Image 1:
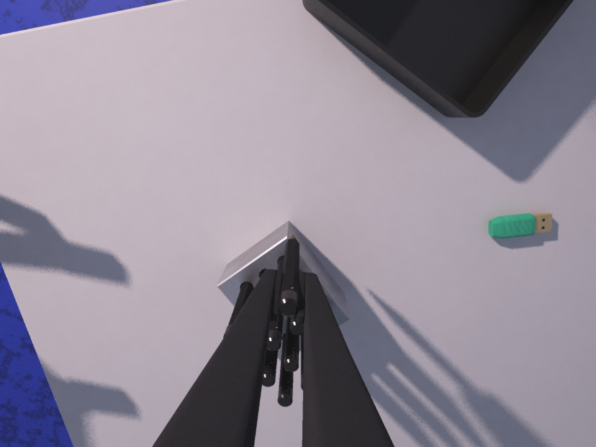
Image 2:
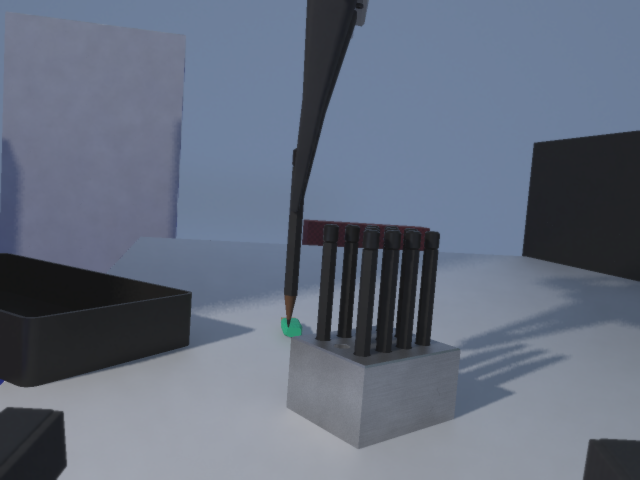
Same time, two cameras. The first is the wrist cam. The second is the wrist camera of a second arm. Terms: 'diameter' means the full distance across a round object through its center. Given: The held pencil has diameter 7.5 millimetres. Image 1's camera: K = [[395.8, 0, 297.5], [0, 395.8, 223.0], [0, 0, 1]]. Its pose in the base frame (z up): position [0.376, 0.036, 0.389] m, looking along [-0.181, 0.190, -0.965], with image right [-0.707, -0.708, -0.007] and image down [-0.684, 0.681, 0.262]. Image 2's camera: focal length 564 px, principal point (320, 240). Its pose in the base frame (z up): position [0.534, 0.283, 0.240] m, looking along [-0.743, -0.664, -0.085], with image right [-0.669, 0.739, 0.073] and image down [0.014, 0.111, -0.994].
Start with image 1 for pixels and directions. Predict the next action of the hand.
Shift the held pencil 13 mm left and 28 mm to the far side. Then push it straight in.
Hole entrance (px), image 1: (265, 275)
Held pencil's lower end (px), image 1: (293, 235)
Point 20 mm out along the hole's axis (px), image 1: (262, 289)
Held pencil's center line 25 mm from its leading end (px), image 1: (292, 249)
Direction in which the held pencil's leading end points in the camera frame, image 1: [0.01, -0.26, 0.96]
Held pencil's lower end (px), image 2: (288, 327)
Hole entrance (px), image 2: (341, 346)
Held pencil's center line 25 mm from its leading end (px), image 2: (291, 278)
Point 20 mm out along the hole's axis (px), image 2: (344, 305)
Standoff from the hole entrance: 4 mm
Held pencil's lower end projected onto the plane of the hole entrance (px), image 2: (287, 334)
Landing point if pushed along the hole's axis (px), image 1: (293, 233)
